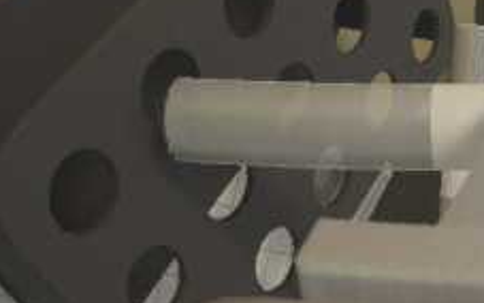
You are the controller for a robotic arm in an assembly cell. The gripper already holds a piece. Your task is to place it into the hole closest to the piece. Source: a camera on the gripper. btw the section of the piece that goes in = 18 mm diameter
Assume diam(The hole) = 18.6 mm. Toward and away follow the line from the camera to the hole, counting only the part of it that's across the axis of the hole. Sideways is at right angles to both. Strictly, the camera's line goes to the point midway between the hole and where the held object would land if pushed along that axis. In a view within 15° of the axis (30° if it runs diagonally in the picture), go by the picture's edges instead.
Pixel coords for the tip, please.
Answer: (176,119)

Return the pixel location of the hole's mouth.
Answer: (172,89)

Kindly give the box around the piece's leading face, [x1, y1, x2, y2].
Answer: [163, 82, 189, 156]

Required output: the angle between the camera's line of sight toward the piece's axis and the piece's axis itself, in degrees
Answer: 68

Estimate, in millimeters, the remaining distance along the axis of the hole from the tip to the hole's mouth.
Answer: 4 mm

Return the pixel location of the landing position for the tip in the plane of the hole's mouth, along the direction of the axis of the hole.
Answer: (165,116)

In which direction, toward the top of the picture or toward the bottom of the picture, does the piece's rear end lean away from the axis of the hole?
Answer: Up

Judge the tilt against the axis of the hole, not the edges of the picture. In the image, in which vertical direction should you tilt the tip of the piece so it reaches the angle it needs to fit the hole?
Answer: Up

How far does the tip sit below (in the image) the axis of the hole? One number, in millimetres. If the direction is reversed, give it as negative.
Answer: +6

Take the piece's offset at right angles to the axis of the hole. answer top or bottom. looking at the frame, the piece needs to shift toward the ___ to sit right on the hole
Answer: top

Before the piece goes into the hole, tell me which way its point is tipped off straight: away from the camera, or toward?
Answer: Toward

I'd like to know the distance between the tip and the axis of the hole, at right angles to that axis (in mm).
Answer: 6
